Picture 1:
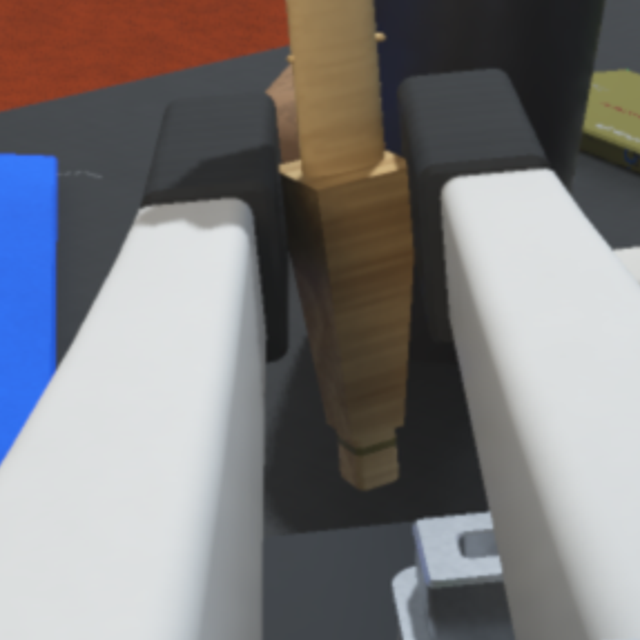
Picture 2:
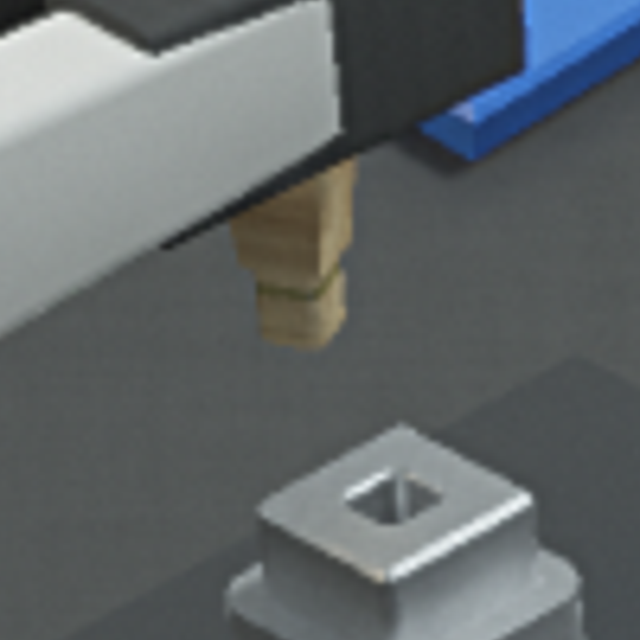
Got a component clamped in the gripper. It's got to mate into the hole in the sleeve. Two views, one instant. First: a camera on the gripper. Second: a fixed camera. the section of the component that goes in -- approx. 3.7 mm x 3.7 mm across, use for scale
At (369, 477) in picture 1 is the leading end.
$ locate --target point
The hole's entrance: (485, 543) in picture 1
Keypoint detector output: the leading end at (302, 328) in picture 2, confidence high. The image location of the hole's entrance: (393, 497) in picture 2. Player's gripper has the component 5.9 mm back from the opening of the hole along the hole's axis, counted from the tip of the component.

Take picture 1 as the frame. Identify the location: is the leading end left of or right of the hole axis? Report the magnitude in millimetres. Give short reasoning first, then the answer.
Leading end at (369, 477), hole at (485, 543)
Gap along the axis ≈ 5.9 mm
Pushed straight in, it lands at (375, 542)
Its miss has a component of 109.1 px left
Scale that way ≈ 12.61 px/mm
Offset = 109.1 / 12.61 = 8.7 mm
Final answer: left, 8.7 mm
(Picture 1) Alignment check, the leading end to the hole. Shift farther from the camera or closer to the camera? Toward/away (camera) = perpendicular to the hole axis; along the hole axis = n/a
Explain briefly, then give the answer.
Picture 1: leading end at (369, 477), hole at (485, 543)
Picture 2: leading end at (302, 328), hole at (393, 497)
Let g be the gap along the axis, d the offset away from picture 1's camera, and s the offset to the right in picture 1
s ≈ -8.7 mm
In picture 1 it looks 5.6 mm out along the axis: 0.87 g + 0.49 d + 0.02 s = 5.6
In picture 2 it looks -3.8 mm across the axis (right is positive): 0.83 d + 0.56 s = -3.8
Solving: g = 5.9 mm, d = 1.3 mm
Final answer: closer
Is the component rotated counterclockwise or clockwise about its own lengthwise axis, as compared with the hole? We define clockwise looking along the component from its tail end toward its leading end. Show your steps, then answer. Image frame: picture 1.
Across its leading end, its midline runs from (349, 483) to (389, 470)
Matched to the hole, that would run from (346, 479) to (392, 474)
So it's rolled about 25° counterclockwise
Final answer: counterclockwise
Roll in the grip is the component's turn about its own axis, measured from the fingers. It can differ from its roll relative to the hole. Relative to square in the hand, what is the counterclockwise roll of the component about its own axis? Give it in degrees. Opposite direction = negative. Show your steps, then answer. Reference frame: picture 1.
Across its leading end, its midline runs from (349, 483) to (389, 470)
Square in the fingers, that would run from (346, 478) to (392, 475)
So it's rolled about 28° counterclockwise
Final answer: 28
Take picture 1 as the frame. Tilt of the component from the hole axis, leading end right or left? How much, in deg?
0°
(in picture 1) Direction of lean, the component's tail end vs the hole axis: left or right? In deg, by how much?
0°
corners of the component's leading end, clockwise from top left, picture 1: (338, 475), (378, 462), (401, 479), (361, 492)
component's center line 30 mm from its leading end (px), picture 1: (339, 112)
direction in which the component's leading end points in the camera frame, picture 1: [0.09, 0.94, 0.33]
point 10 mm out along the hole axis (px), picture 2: (377, 334)
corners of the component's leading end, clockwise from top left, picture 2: (284, 305), (349, 315), (321, 352), (256, 341)
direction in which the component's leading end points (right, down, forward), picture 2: [0.11, 0.84, 0.53]
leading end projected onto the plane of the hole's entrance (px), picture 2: (312, 423)
